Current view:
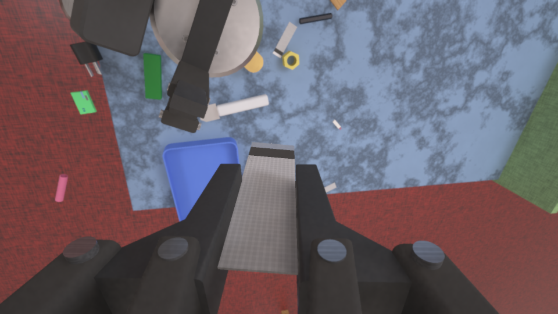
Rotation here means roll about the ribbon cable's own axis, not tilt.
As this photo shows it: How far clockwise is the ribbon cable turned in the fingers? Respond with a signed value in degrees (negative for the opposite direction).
5

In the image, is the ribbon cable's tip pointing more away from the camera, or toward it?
Away

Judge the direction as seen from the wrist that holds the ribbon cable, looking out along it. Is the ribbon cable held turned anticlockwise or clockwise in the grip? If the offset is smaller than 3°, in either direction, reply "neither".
Clockwise
